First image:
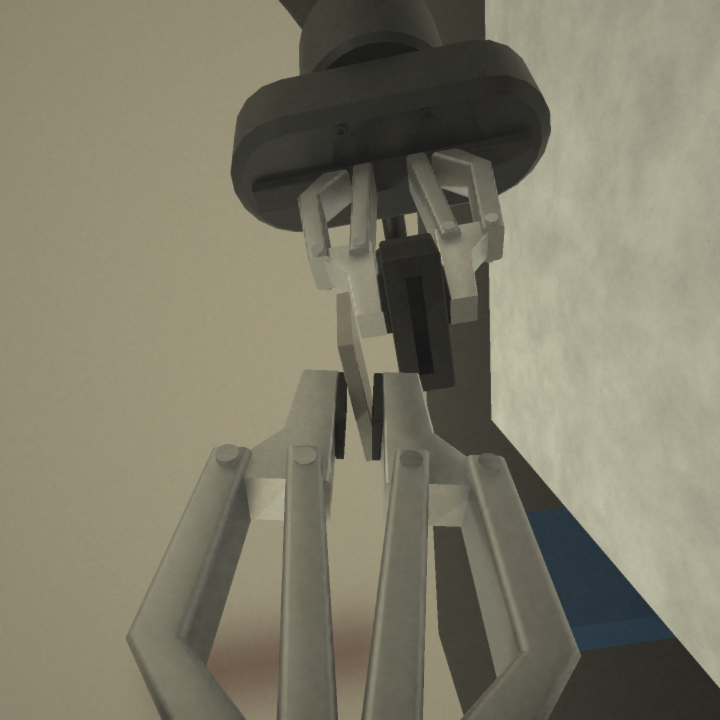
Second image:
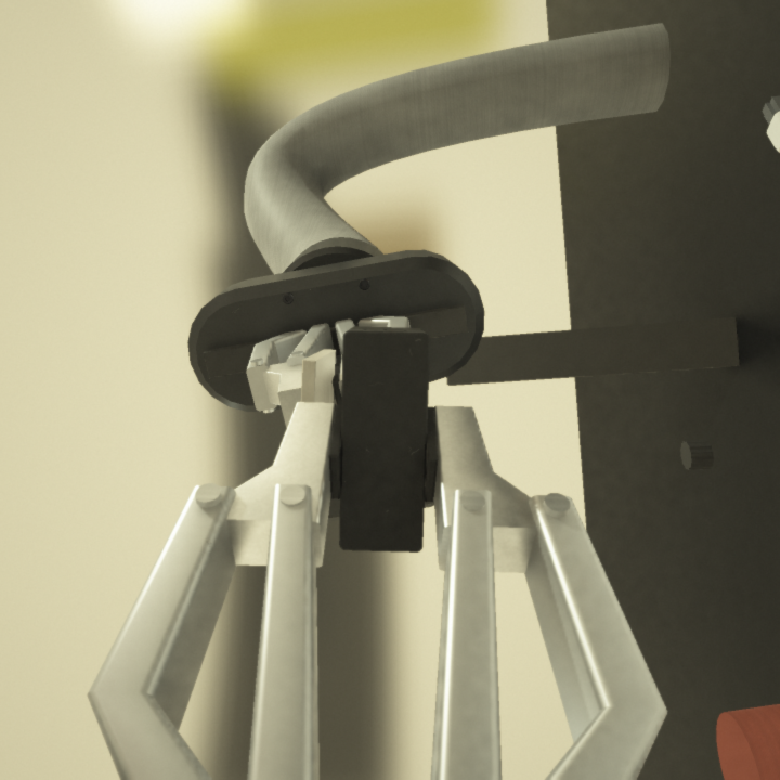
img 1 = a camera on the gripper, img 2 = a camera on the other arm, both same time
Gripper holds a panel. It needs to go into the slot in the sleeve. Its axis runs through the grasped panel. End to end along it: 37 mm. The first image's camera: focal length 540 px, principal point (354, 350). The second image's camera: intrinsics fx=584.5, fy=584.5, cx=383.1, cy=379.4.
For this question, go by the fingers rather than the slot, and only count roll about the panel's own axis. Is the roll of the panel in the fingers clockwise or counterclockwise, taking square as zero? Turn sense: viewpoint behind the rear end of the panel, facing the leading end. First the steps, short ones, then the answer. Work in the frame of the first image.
Across its leading end, its midline runs from (348, 344) to (360, 341)
Square in the fingers, that would run from (348, 343) to (360, 343)
So it's rolled about 13° counterclockwise
Final answer: counterclockwise
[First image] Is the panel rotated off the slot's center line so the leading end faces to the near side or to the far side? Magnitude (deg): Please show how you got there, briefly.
If it were straight, the panel would be seen about 24° from end-on
It's seen about 24° from end-on
Its rear end leans 24 - 24 = 0°
Final answer: 0 degrees
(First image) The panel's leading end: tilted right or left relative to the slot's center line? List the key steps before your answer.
Leading end at (354, 343)
30 mm back along its center line: (358, 391)
If it were straight, that would be at (352, 392)
The difference has a component of 6.1 px right
At about 4.0 px/mm, that's 6.1 / 4.0 = 1.5 mm
Its rear end leans asin(1.5 / 30) = 3° that way, so its leading end points left
Final answer: left
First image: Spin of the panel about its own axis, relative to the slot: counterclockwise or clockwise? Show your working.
Across its leading end, its midline runs from (348, 344) to (360, 341)
Matched to the slot, that would run from (348, 344) to (360, 342)
So it's rolled about 2° counterclockwise
Final answer: counterclockwise
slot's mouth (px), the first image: (420, 327)
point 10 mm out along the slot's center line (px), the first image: (423, 340)
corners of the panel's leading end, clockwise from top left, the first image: (336, 293), (348, 291), (370, 388), (359, 390)
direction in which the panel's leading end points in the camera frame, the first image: [-0.04, -0.42, 0.91]
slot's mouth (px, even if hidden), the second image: (384, 421)
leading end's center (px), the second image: (306, 421)
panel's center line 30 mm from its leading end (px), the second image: (324, 402)
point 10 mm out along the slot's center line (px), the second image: (384, 414)
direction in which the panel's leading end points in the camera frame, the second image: [-0.06, 0.13, -0.99]
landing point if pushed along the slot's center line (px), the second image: (301, 428)
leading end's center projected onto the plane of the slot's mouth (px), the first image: (354, 331)
